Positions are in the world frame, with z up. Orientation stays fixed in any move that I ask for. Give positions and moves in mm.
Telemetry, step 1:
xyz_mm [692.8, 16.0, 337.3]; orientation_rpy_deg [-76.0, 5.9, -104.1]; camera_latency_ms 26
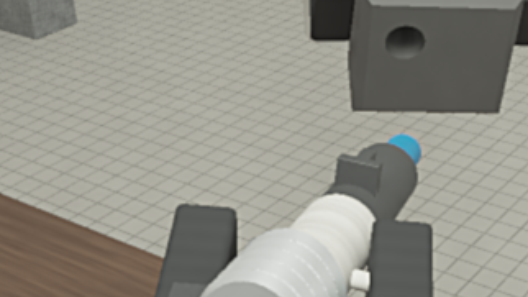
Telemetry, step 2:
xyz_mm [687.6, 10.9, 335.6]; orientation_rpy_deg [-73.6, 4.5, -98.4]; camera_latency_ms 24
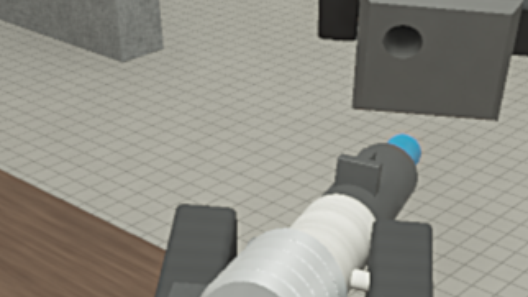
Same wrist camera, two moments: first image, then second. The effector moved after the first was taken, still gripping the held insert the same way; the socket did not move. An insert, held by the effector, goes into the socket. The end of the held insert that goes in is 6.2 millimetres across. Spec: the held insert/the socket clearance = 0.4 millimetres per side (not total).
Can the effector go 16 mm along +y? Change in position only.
[0.0, 16.0, 0.0]
